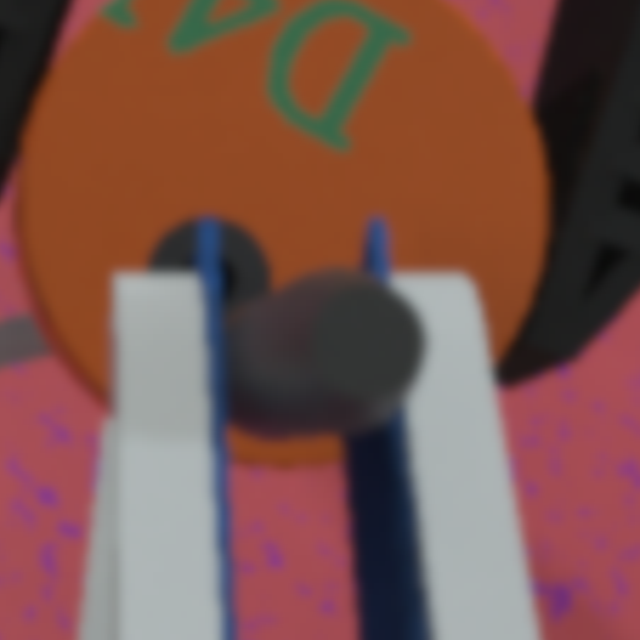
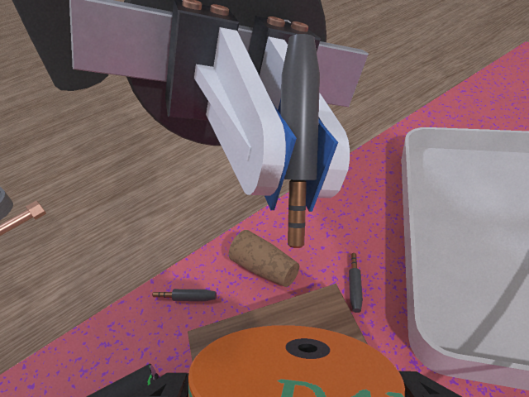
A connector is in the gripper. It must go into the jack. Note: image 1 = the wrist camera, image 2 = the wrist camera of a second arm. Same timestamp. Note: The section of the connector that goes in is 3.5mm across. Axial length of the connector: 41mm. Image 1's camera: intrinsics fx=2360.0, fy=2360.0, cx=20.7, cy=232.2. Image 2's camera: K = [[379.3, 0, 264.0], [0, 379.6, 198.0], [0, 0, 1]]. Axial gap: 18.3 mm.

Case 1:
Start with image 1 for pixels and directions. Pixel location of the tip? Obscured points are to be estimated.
(238, 381)
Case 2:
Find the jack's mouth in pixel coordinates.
(208, 279)
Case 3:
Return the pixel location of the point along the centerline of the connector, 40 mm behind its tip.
(362, 343)
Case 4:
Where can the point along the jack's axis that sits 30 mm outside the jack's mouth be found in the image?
(265, 251)
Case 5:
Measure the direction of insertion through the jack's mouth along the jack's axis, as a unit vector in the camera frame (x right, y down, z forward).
[-0.03, 0.07, 1.00]
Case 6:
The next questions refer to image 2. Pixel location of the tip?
(295, 246)
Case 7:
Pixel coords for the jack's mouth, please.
(307, 348)
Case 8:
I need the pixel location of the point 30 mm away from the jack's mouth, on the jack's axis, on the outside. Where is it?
(312, 191)
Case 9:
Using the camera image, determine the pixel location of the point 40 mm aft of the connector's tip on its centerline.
(301, 45)
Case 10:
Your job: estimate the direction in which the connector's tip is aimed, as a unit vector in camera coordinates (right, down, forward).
[-0.02, 0.99, 0.10]
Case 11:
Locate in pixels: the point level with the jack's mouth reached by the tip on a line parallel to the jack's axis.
(293, 333)
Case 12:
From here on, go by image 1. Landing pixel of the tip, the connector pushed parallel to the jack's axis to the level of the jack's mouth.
(206, 383)
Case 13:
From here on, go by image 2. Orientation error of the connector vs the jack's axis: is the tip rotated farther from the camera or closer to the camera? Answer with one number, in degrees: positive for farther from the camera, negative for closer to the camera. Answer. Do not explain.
2
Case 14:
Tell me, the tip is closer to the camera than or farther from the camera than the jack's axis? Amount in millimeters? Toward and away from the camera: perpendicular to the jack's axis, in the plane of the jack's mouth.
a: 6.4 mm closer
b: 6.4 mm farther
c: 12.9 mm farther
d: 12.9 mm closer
b
